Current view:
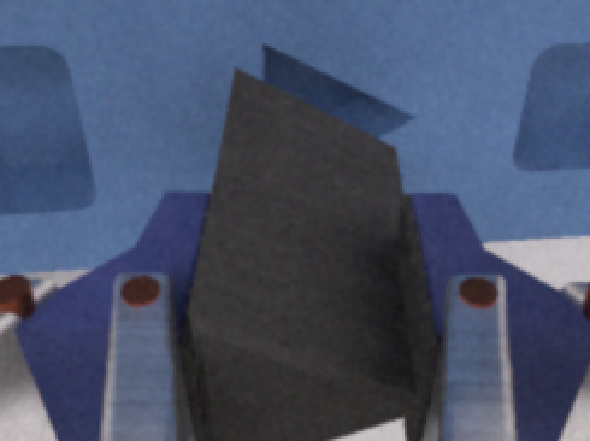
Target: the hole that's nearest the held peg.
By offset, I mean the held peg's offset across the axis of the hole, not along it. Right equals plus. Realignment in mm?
5 mm
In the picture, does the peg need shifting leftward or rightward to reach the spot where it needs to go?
It needs shifting rightward.
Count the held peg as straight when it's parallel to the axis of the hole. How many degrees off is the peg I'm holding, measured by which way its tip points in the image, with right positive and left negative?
6°
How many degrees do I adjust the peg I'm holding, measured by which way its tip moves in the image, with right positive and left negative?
-6°
